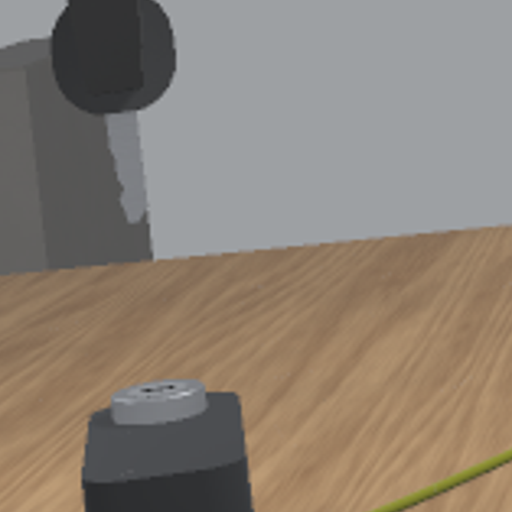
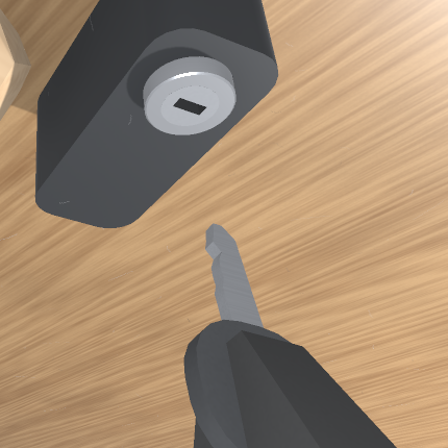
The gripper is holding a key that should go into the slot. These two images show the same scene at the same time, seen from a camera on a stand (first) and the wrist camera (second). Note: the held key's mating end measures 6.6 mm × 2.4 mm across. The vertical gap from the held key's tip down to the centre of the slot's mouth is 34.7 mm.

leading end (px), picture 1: (134, 222)
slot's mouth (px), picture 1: (157, 389)
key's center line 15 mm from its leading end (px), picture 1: (125, 152)
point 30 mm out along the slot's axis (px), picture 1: (140, 246)
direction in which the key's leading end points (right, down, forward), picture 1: [0.14, 0.95, -0.26]
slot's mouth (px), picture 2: (189, 106)
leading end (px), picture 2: (213, 228)
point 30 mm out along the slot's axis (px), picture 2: (205, 217)
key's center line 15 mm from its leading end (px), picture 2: (232, 290)
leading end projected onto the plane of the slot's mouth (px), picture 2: (194, 96)
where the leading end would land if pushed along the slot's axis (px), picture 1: (153, 387)

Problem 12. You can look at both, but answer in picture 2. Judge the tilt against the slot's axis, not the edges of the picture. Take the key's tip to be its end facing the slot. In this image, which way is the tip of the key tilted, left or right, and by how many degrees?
Left, 6 degrees

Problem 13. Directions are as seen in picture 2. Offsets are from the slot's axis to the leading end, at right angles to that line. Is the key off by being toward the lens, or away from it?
Toward the lens, 2.9 mm.

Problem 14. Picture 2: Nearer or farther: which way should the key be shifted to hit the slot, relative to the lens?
Farther

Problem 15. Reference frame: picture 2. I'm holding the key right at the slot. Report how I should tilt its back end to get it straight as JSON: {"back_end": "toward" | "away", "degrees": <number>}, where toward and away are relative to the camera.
{"back_end": "away", "degrees": 8}

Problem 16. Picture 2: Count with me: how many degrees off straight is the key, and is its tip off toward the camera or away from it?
8 degrees, away from the camera.

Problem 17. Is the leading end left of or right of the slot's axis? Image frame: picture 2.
right

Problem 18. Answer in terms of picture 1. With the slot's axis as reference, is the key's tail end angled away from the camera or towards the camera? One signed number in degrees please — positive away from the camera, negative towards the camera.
10

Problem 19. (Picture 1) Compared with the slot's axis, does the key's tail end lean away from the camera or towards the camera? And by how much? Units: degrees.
10° away
